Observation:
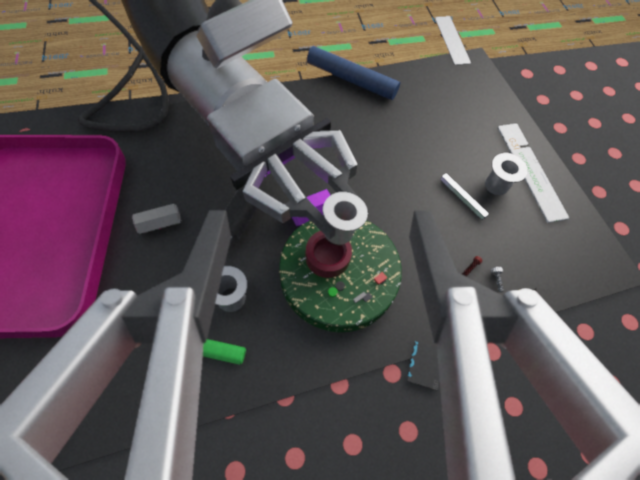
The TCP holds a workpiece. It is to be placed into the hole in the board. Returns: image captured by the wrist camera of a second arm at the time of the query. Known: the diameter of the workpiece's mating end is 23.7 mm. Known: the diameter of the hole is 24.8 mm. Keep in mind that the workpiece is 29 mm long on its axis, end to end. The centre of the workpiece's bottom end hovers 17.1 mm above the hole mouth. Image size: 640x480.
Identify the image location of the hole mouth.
(329, 249)
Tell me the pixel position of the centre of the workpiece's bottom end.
(338, 231)
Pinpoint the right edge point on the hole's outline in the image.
(344, 252)
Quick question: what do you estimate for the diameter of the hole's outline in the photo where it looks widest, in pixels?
31
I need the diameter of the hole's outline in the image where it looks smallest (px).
27
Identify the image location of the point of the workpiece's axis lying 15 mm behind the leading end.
(341, 221)
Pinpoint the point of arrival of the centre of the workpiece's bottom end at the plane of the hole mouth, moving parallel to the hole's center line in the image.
(336, 241)
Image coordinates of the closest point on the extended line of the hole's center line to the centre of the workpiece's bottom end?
(330, 240)
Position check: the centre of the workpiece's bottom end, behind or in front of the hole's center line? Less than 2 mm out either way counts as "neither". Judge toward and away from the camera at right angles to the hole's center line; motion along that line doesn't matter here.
behind
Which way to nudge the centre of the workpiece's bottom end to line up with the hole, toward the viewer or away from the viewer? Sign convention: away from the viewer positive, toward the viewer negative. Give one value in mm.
-8.9
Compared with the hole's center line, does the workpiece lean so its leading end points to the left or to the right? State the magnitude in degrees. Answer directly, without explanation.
5° left
